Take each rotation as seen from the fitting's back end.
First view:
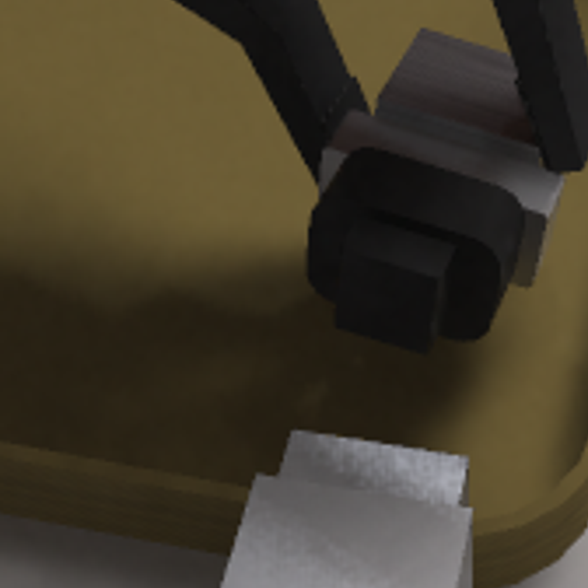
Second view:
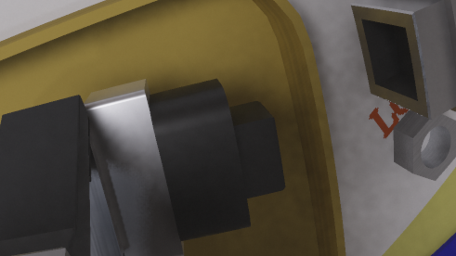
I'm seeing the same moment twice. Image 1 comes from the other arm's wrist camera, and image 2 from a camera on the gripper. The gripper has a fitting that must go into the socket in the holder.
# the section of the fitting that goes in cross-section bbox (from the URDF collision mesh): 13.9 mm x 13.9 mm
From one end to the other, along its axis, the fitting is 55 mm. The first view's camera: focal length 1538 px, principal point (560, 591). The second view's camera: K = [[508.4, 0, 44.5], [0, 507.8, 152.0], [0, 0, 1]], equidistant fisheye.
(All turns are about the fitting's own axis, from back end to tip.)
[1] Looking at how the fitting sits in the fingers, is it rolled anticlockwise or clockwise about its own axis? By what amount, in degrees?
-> Anticlockwise, 30°
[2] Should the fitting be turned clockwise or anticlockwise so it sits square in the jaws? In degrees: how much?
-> Clockwise, 30°
